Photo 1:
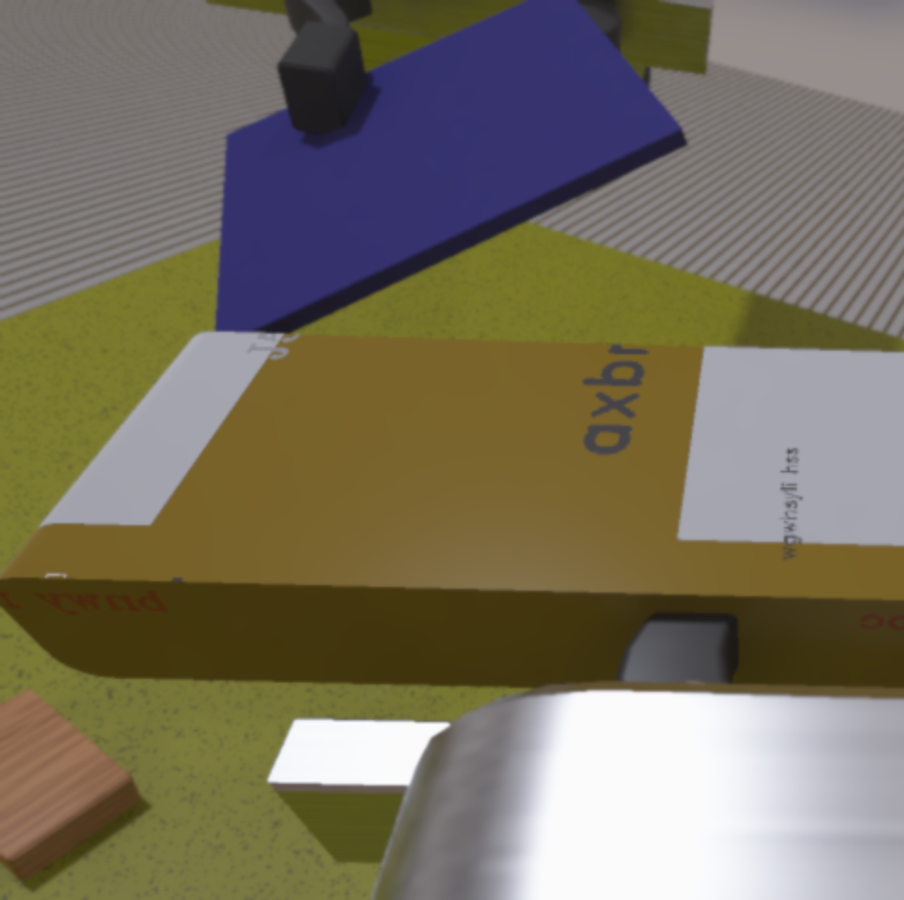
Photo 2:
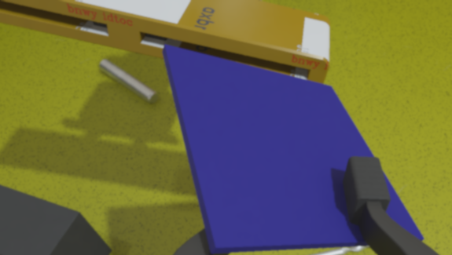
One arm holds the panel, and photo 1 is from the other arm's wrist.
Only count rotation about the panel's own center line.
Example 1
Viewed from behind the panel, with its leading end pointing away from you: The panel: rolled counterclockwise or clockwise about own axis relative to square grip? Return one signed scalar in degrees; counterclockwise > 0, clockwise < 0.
-26
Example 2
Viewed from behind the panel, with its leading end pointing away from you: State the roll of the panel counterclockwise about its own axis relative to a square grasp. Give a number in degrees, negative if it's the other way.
-26
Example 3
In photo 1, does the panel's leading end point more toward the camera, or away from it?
Toward
